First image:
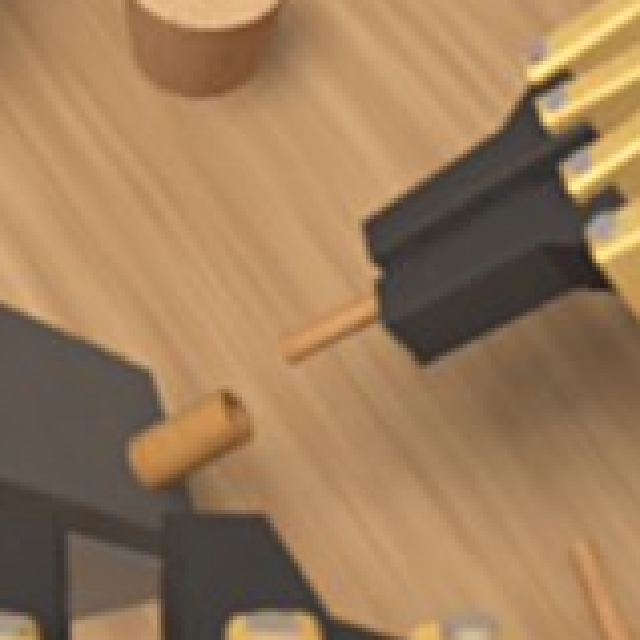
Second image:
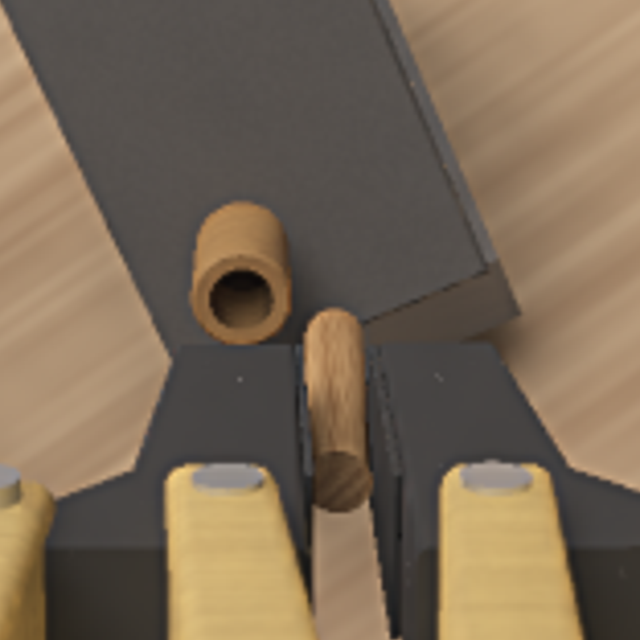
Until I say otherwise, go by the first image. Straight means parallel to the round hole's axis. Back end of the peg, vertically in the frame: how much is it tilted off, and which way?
3°, down
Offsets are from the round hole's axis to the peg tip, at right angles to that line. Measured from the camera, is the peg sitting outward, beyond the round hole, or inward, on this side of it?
Outward
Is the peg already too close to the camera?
No
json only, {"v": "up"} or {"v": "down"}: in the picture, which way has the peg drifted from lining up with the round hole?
{"v": "up"}
